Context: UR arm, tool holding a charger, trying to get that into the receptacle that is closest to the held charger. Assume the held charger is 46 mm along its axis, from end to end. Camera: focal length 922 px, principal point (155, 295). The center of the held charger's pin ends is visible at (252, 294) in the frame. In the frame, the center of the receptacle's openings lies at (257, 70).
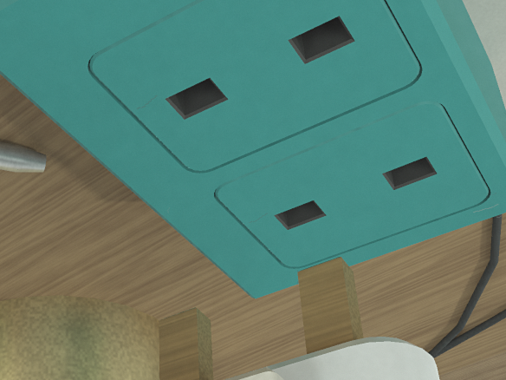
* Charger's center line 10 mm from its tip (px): (257, 356)
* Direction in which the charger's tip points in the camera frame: [-0.01, -0.83, 0.56]
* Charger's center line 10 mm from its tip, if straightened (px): (259, 358)
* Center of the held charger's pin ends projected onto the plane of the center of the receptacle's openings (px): (229, 90)
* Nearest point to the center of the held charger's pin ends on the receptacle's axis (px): (284, 277)

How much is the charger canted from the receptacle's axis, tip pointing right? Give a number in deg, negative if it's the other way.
1

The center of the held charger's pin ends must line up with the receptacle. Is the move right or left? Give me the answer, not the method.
Right

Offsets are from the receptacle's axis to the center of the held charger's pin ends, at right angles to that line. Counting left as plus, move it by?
-4.6 mm

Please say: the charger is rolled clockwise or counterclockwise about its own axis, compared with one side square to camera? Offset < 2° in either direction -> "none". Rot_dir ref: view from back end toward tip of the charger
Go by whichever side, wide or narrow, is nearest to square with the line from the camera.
Counterclockwise

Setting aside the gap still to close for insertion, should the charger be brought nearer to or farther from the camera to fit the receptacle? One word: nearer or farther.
nearer

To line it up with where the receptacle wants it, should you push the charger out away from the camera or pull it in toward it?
Pull in

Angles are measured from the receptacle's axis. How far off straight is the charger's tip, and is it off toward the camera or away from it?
3°, away from the camera
